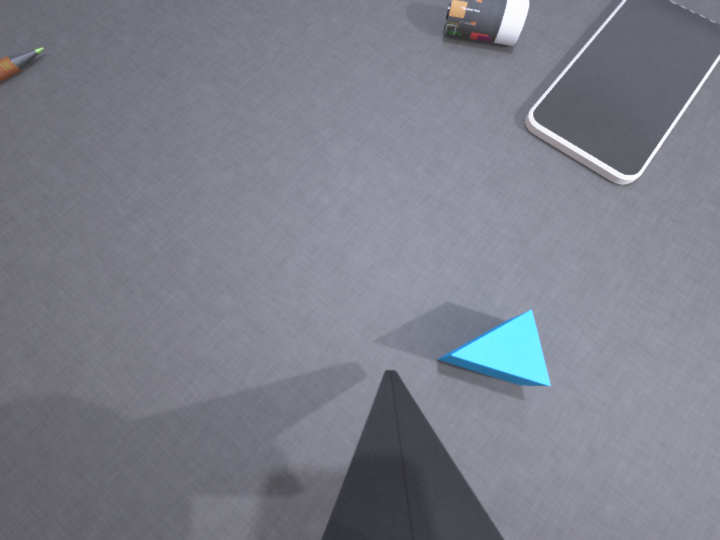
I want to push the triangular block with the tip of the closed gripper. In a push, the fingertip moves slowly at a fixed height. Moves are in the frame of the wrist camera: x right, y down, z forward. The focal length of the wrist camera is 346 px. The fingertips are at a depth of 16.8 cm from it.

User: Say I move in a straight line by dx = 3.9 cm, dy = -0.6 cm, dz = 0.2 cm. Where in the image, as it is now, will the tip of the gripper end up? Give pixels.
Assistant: (470, 363)

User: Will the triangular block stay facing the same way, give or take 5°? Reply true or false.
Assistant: false
